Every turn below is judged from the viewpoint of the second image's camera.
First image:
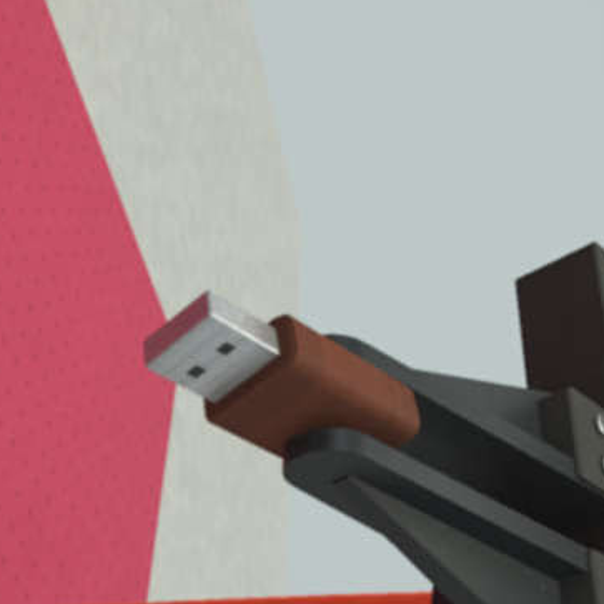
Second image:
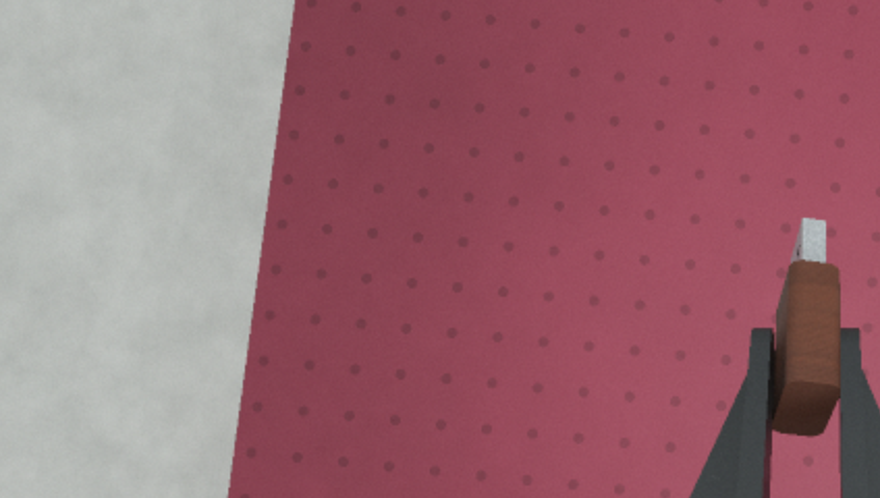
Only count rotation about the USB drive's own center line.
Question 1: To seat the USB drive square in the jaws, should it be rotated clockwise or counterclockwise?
counterclockwise
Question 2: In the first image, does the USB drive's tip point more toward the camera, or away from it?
toward
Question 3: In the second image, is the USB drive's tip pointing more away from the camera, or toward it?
away
